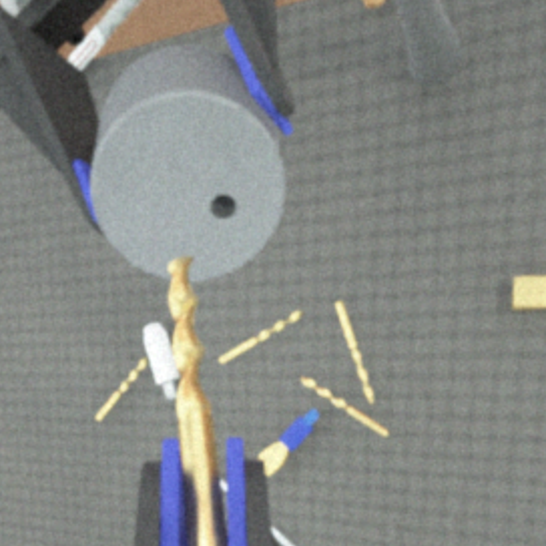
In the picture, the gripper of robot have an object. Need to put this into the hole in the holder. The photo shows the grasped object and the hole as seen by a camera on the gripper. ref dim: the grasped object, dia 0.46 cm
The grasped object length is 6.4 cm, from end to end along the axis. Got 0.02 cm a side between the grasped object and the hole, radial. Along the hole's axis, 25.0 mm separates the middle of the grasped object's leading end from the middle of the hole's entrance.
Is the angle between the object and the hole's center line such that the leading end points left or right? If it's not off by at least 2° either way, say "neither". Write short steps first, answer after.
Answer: Leading end at x=180, y=263
50 mm back along its center line: x=204, y=511
If it were straight, that would be at x=181, y=510
The difference has a component of 22.5 px right
At about 8.55 px/mm, that's 22.5 / 8.55 = 2.6 mm
Its rear end leans asin(2.6 / 50) = 3° that way, so its leading end points left
Answer: left
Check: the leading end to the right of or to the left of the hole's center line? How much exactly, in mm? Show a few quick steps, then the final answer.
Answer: Leading end at x=180, y=263, hole at x=223, y=208
Gap along the axis ≈ 25.0 mm
Pushed straight in, it lands at x=180, y=187
Its miss has a component of 42.0 px left
Scale that way ≈ 5.18 px/mm
Offset = 42.0 / 5.18 = 8.1 mm
Answer: left, 8.1 mm
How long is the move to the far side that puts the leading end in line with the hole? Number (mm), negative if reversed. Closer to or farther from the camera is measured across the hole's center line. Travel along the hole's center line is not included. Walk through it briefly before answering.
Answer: Leading end at x=180, y=263, hole at x=223, y=208
Gap along the axis ≈ 25.0 mm
Pushed straight in, it lands at x=180, y=187
Its miss has a component of 22.8 px to the near side
Scale that way ≈ 5.02 px/mm
Offset = 22.8 / 5.02 = 4.5 mm
Answer: +4.5
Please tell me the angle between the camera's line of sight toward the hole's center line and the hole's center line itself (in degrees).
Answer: 29°
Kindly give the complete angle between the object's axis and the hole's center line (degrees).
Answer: 3°
